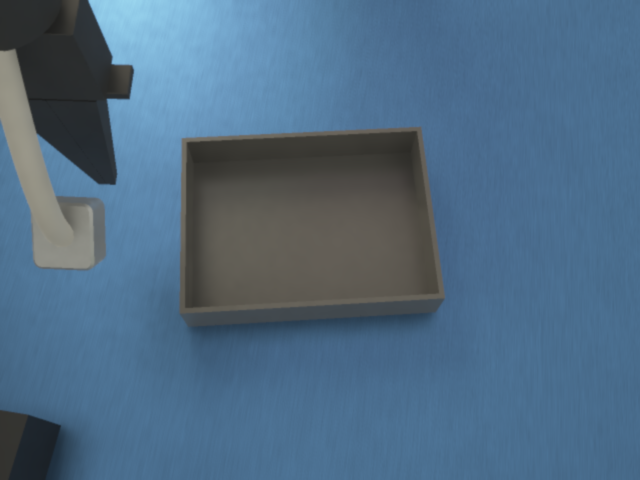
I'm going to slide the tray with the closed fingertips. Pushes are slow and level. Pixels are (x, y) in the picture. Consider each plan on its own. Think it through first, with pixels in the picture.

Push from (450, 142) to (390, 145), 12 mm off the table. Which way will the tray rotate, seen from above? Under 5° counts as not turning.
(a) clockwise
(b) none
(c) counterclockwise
Center of mass: (307, 228)
Looking along the push, its line passes 75 mm right of the center of mass.
Pushing on the right turns it counterclockwise.
Answer: c

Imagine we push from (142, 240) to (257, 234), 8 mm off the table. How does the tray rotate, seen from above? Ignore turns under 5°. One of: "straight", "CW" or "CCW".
Center of mass: (307, 228)
Looking along the push, its line passes 2 mm right of the center of mass.
That leaves almost no lever to turn it.
Answer: straight

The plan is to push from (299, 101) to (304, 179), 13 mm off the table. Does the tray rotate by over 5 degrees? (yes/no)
Center of mass: (307, 228)
The line of the push goes through the center of mass.
That leaves almost no lever to turn it.
Answer: no

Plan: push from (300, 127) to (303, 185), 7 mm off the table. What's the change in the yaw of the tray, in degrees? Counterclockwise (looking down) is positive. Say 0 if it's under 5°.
Center of mass: (307, 228)
Looking along the push, its line passes 1 mm right of the center of mass.
That leaves almost no lever to turn it.
Answer: 0

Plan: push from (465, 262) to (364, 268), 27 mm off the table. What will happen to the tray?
Center of mass: (307, 228)
Looking along the push, its line passes 44 mm left of the center of mass.
Pushing on the left turns it clockwise.
Answer: It slides, and turns clockwise by about 15° (seen from above).

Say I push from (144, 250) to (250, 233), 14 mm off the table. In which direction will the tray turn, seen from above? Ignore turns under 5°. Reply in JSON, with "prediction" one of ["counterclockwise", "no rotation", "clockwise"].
Center of mass: (307, 228)
Looking along the push, its line passes 2 mm left of the center of mass.
That leaves almost no lever to turn it.
Answer: {"prediction": "no rotation"}
